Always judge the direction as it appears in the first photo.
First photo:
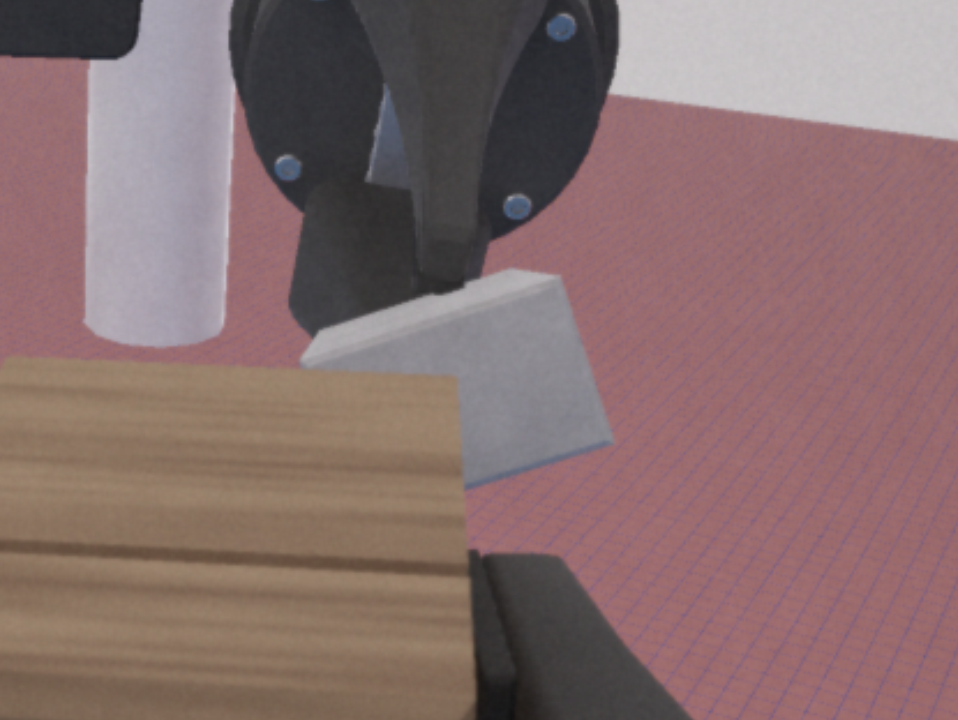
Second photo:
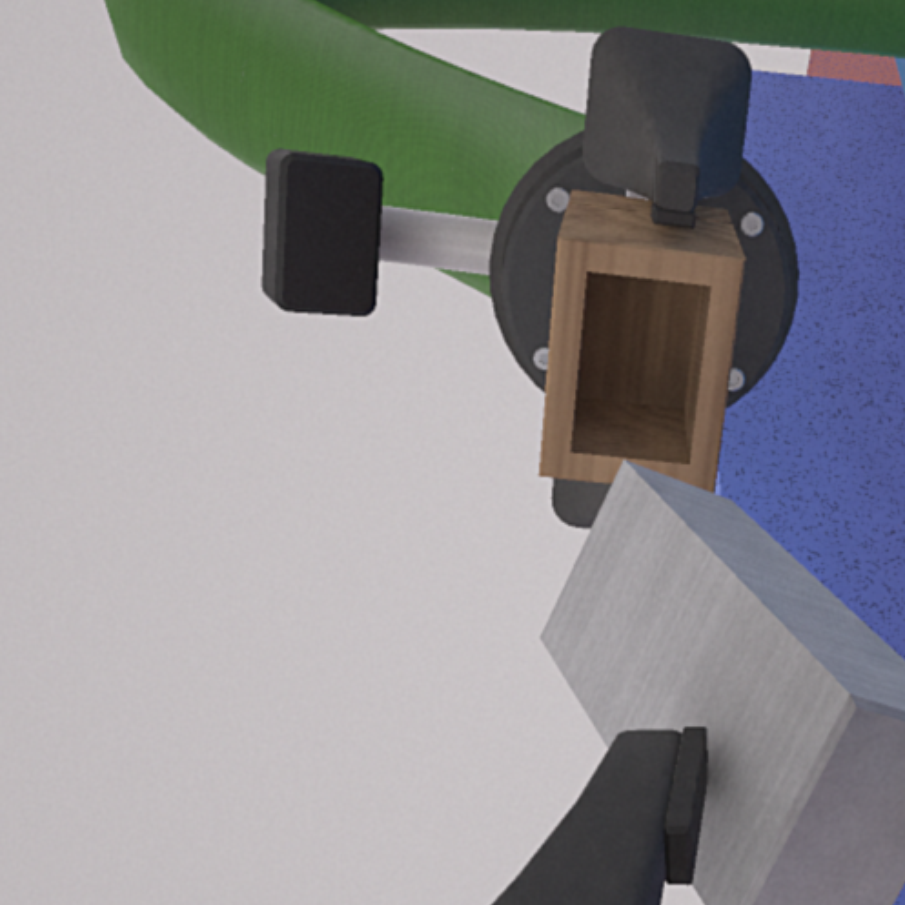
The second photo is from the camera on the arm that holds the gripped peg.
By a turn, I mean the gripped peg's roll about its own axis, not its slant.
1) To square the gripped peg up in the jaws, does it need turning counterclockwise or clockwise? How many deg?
29.6 deg clockwise
